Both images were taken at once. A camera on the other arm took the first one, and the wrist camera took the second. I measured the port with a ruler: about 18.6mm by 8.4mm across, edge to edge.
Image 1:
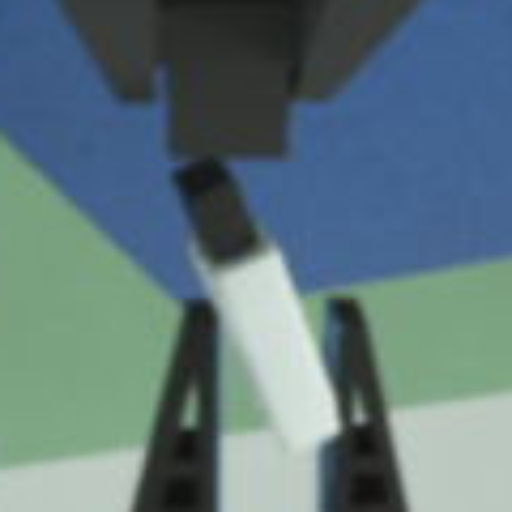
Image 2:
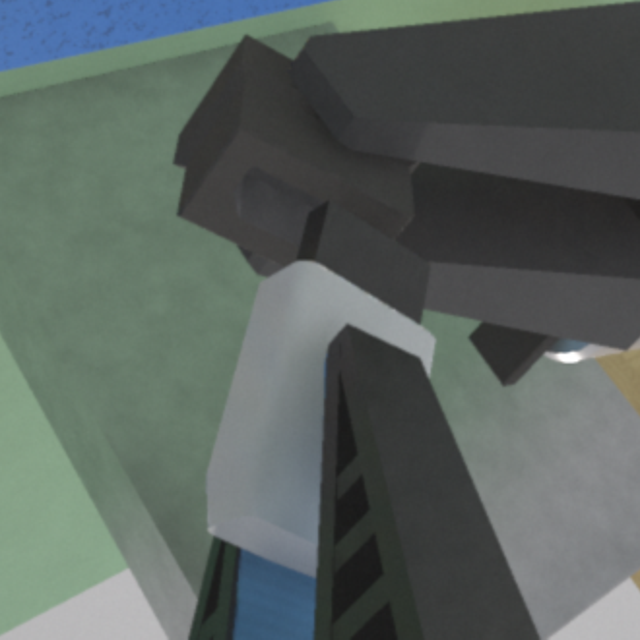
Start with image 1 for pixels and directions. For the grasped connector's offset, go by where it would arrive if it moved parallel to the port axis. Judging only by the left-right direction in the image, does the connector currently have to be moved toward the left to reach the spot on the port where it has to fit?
No

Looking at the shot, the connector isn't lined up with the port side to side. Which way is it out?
Left

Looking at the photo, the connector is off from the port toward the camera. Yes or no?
Yes

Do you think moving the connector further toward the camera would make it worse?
Yes

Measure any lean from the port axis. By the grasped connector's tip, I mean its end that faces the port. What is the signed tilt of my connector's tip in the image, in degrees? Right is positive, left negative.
-21°

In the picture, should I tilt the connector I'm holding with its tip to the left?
No
